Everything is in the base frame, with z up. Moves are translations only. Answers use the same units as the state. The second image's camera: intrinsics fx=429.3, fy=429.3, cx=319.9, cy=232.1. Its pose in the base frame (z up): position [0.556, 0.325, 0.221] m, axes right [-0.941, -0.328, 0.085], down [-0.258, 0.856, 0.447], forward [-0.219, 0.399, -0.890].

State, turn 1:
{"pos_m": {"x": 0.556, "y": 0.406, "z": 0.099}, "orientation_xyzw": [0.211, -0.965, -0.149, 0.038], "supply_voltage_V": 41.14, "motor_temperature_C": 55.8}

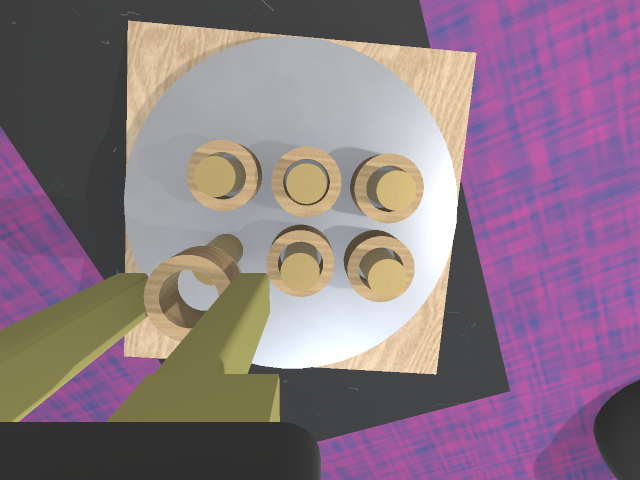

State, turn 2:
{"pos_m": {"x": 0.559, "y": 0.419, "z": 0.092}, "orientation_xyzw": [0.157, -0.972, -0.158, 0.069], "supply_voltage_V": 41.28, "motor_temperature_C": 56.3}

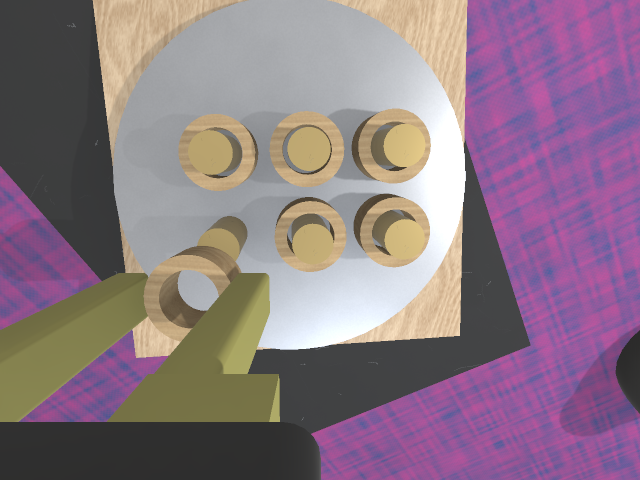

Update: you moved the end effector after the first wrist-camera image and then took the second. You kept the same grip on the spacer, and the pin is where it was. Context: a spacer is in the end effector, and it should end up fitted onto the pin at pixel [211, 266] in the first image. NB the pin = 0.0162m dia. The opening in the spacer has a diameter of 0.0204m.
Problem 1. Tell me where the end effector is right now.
{"x": 0.559, "y": 0.419, "z": 0.092}
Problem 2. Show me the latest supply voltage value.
41.28 V
